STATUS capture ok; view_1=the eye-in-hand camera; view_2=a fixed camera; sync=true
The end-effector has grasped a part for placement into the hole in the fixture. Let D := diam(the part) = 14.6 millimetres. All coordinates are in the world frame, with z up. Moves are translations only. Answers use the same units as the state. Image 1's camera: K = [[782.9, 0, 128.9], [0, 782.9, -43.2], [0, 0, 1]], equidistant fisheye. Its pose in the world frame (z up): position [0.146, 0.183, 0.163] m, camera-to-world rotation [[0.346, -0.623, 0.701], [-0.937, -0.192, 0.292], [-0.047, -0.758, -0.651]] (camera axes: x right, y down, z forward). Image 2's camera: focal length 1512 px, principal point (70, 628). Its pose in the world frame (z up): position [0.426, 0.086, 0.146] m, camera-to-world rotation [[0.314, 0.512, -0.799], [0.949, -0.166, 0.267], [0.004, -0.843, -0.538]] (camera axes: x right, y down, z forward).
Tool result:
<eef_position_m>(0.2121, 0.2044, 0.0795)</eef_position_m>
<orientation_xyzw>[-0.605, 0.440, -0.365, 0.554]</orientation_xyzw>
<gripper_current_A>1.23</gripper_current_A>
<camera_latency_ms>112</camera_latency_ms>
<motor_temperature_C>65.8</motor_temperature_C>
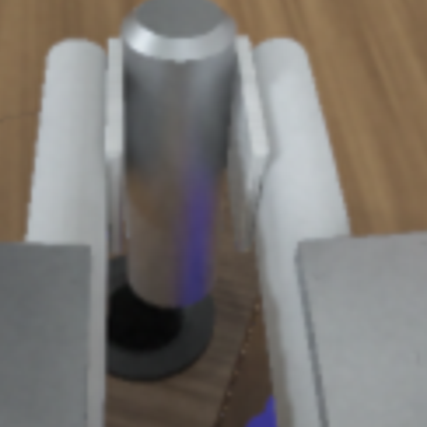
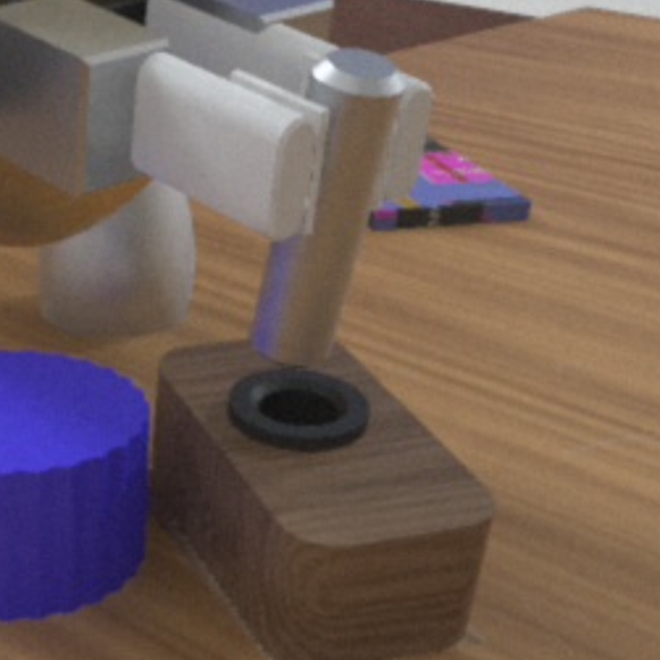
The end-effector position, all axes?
(0.2121, 0.2044, 0.0795)
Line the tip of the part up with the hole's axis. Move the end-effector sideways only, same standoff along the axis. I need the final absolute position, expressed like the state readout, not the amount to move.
(0.2105, 0.2090, 0.0796)
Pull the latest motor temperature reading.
65.8 C
